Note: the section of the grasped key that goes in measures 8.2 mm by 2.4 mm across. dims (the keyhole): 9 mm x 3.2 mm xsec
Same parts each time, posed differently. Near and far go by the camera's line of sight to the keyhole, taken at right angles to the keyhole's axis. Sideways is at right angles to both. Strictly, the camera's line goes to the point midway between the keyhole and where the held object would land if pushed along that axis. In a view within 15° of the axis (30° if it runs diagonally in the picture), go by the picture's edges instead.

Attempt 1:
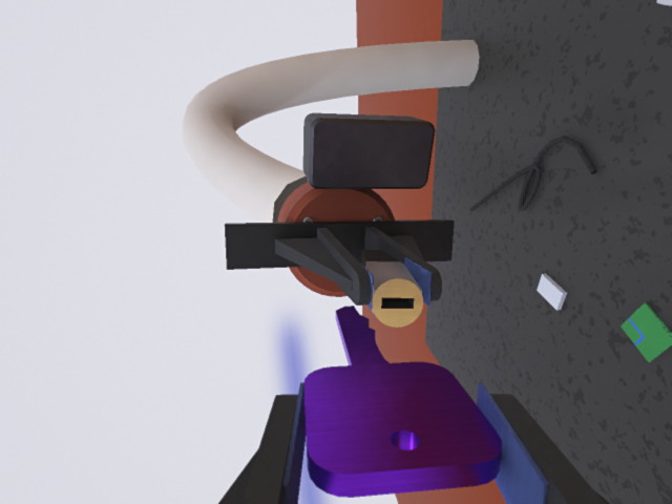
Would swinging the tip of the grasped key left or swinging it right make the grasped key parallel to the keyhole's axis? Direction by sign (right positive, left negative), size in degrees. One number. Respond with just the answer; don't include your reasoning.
6

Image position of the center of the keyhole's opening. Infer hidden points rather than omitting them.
(397, 303)

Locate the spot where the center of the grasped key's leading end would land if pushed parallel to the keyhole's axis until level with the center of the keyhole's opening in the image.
(349, 306)

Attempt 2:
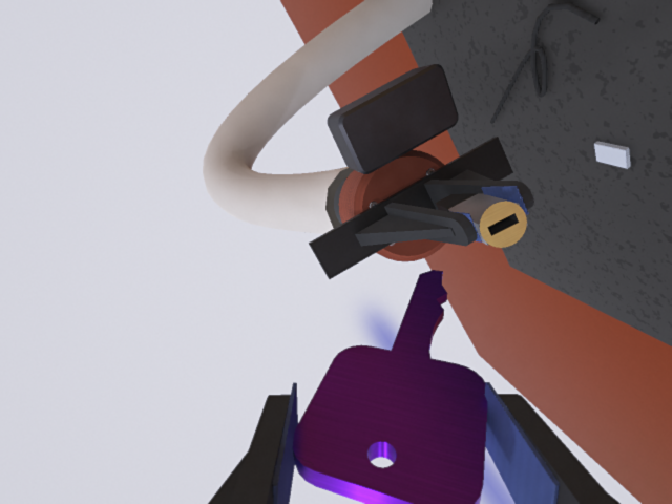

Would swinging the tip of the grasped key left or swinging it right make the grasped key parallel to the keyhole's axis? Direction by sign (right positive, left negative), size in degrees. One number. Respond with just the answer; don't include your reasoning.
-20

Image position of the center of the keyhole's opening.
(503, 224)

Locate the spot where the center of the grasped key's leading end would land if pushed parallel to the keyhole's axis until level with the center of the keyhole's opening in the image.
(420, 253)

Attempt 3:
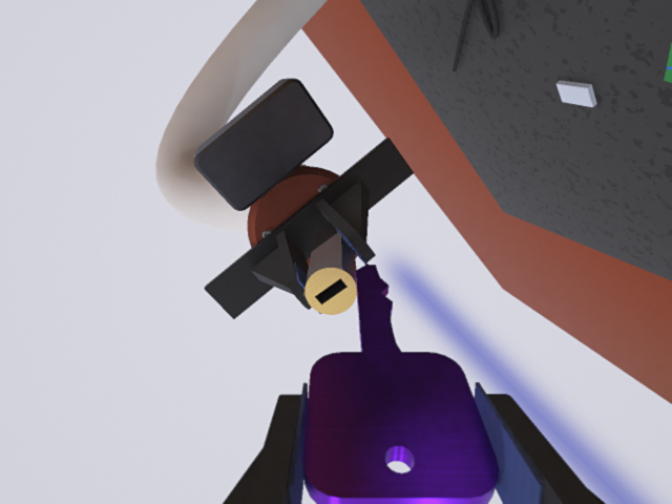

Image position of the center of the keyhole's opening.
(331, 291)

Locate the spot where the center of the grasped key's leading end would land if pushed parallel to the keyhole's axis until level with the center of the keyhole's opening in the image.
(370, 265)

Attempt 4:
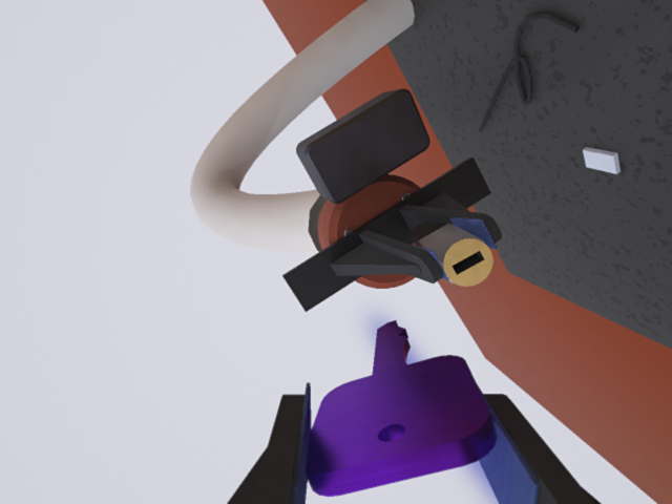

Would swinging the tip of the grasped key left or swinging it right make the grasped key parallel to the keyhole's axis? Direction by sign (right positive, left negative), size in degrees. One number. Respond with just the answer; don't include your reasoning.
-7

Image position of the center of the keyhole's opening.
(468, 262)

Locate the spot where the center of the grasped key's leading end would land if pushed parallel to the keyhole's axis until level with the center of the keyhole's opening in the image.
(388, 312)

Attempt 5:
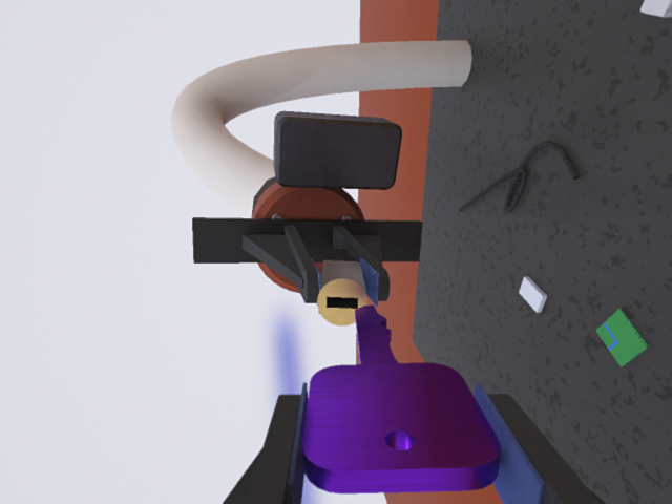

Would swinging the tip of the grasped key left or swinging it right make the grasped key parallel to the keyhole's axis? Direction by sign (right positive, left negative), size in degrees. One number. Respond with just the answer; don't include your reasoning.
0

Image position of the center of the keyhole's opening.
(342, 302)

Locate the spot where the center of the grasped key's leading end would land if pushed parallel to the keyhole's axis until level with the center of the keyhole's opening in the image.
(368, 303)

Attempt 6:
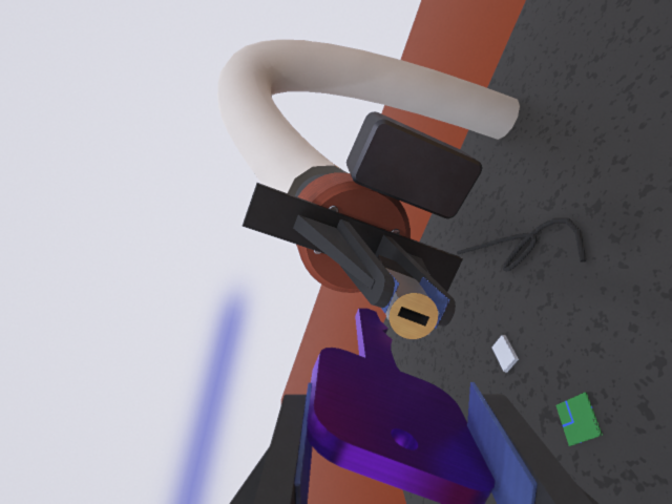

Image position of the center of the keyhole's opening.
(413, 316)

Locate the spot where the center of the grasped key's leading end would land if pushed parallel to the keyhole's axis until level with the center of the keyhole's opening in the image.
(368, 305)

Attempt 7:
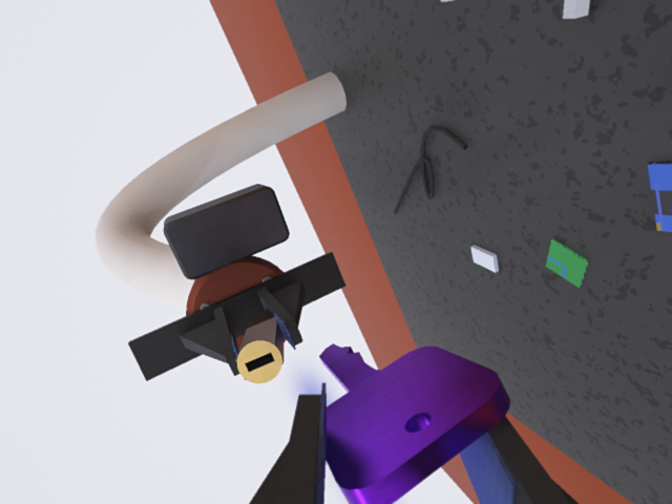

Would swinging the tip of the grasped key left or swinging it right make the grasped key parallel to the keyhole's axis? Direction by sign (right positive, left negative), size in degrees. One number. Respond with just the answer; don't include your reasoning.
7

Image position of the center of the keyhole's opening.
(259, 362)

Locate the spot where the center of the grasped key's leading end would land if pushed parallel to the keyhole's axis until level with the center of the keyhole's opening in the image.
(324, 327)

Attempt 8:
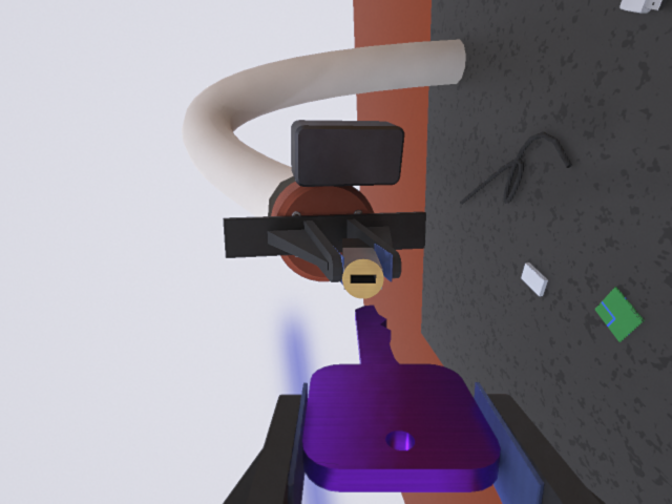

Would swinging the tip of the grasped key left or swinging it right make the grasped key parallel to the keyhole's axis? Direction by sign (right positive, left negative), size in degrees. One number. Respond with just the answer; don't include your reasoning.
0

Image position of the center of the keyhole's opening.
(363, 279)

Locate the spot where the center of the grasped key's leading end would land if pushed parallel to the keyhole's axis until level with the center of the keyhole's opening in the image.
(363, 279)
